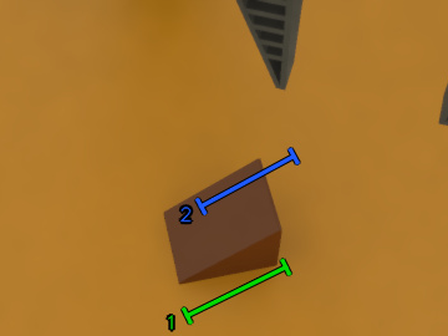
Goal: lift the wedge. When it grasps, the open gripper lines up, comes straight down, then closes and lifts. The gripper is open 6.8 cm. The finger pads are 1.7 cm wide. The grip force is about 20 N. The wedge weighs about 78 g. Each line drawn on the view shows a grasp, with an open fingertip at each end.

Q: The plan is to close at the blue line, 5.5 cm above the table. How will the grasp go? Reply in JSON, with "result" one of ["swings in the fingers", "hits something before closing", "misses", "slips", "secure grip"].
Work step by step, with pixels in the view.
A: Open fingertips: (201, 206) and (293, 156)
Way in: clear.
Between the pads: nothing. They close 1.0 cm short of it.
Answer: {"result": "misses"}
